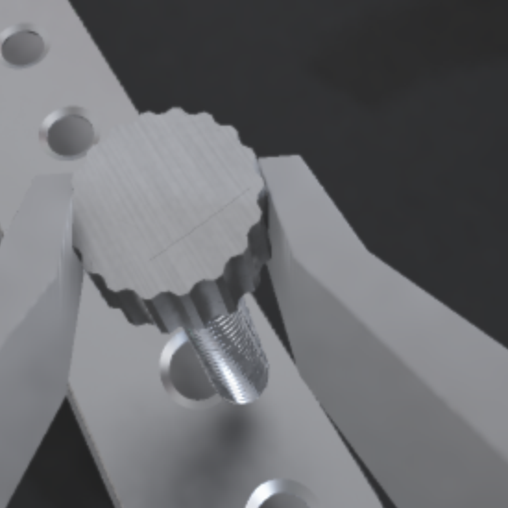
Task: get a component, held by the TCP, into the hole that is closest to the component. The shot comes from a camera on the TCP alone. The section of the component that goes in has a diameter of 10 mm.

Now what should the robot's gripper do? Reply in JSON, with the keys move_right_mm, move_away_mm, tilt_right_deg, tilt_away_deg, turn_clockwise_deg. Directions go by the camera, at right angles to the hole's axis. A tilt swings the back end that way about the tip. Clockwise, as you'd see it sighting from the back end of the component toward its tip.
{"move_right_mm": -7.3, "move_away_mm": 5.0, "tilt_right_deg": 10, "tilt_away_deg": 0, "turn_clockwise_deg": 0}
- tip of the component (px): (240, 373)
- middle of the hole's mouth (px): (197, 367)
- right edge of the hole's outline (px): (226, 368)
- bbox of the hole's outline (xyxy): [168, 337, 226, 398]
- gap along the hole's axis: 13 mm
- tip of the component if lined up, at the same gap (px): (196, 339)
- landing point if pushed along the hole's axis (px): (238, 399)
